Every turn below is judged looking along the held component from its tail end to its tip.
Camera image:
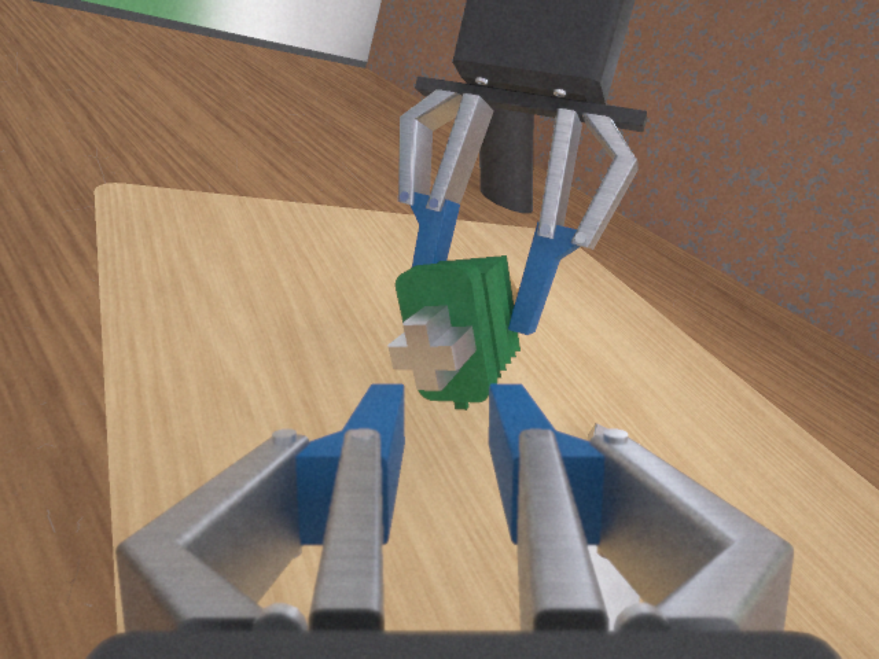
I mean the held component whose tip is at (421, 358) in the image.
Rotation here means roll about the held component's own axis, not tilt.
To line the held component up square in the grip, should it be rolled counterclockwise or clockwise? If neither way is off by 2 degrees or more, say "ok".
counterclockwise
